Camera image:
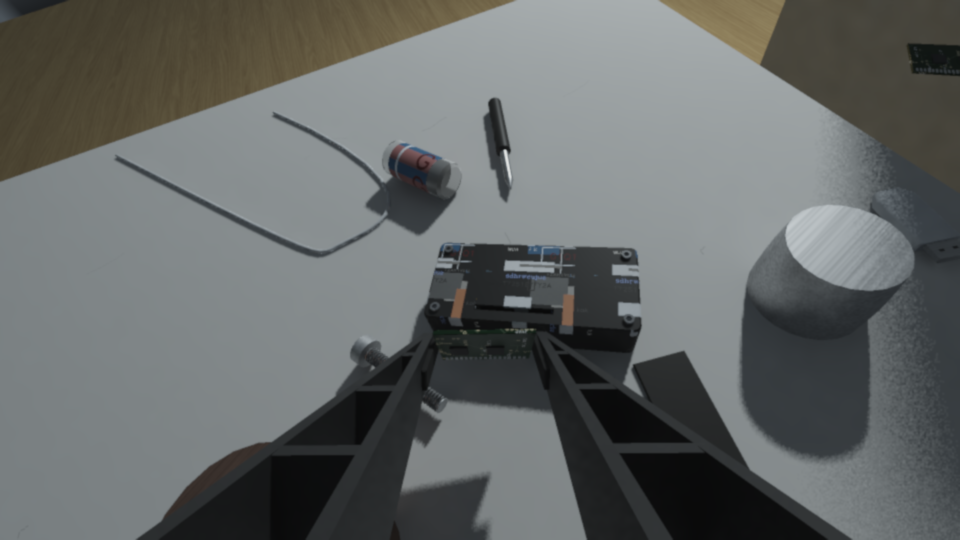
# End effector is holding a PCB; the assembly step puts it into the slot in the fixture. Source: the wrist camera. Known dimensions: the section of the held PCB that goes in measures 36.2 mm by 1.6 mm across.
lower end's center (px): (485,357)
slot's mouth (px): (513,309)
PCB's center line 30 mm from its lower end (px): (484,335)
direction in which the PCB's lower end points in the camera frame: [0.04, 0.45, 0.89]
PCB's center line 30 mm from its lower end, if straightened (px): (474,324)
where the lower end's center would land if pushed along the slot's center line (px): (488,365)
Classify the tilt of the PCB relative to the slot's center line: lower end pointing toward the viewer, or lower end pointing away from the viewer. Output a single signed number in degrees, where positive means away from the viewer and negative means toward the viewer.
9.2
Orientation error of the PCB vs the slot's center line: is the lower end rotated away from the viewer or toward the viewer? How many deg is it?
away, 9.2°
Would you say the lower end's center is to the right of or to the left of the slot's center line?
left
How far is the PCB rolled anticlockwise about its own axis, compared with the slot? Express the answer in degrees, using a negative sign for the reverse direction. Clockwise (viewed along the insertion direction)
8.7
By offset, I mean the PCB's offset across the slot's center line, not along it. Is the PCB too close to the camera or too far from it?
Too close
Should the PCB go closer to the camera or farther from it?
Farther
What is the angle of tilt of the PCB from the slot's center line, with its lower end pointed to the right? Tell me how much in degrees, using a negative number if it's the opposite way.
-5.2
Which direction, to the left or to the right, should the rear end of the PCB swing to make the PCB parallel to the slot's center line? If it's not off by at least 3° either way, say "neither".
left
